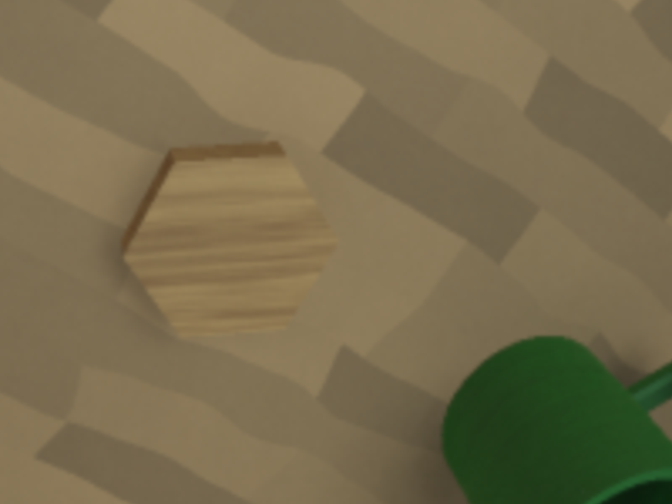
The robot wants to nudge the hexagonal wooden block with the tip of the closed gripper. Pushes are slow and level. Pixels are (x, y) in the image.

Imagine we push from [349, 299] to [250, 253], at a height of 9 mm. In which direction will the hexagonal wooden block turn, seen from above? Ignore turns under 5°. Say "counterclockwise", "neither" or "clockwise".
neither

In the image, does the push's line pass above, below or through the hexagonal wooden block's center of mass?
Through it

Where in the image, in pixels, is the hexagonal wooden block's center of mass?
[229, 240]

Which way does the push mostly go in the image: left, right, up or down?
left
